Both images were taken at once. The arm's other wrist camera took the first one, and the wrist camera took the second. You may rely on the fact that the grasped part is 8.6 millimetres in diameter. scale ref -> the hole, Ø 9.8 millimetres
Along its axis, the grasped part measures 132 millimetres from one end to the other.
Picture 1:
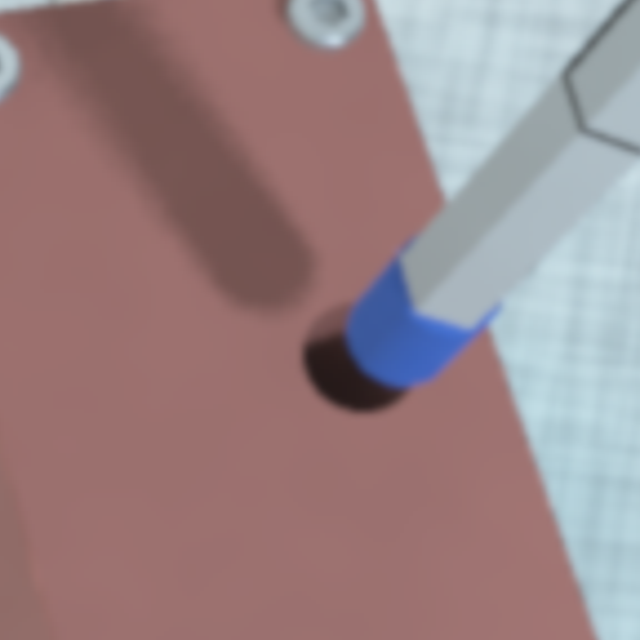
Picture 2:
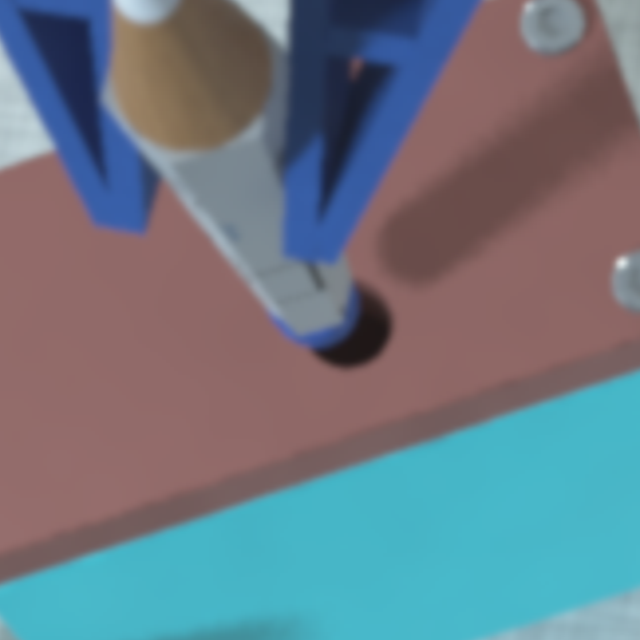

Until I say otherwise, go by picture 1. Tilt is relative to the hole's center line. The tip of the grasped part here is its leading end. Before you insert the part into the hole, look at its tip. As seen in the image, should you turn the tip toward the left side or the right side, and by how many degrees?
The right side, 2 degrees

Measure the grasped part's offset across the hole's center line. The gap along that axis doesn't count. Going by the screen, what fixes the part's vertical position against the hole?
Bring it higher

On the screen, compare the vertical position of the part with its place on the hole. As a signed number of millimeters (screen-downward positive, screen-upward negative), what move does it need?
-2.7 mm
